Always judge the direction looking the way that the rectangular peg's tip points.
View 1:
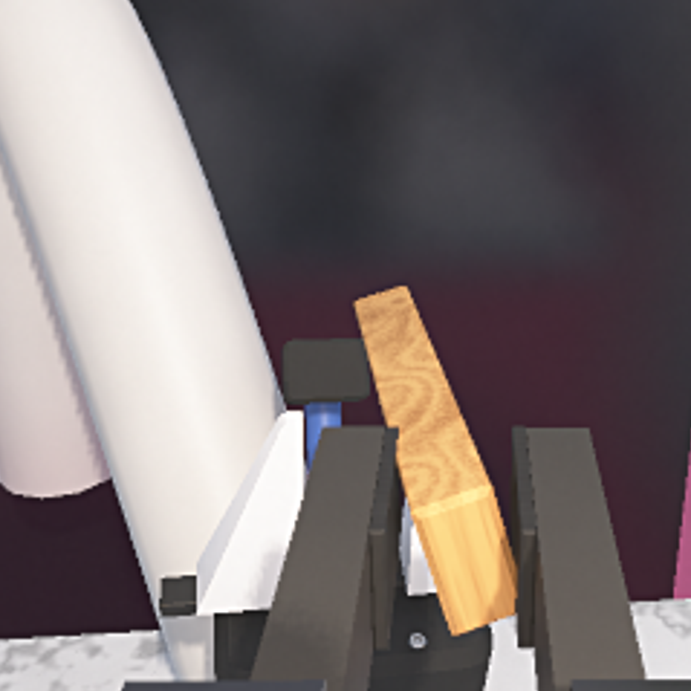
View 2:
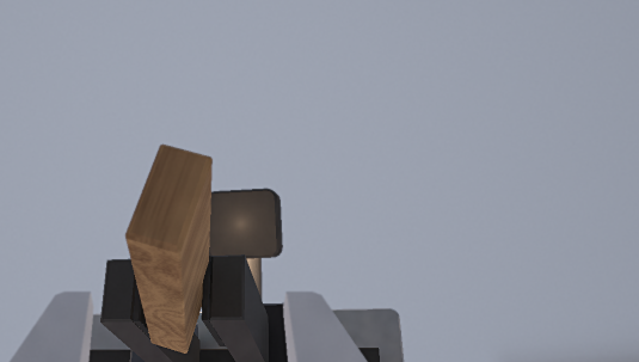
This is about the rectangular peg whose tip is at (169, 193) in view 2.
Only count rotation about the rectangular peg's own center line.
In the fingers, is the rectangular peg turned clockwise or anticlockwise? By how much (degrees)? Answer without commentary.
15 degrees anticlockwise
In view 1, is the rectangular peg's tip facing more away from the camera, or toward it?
away
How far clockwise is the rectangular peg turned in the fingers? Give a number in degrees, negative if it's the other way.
-15
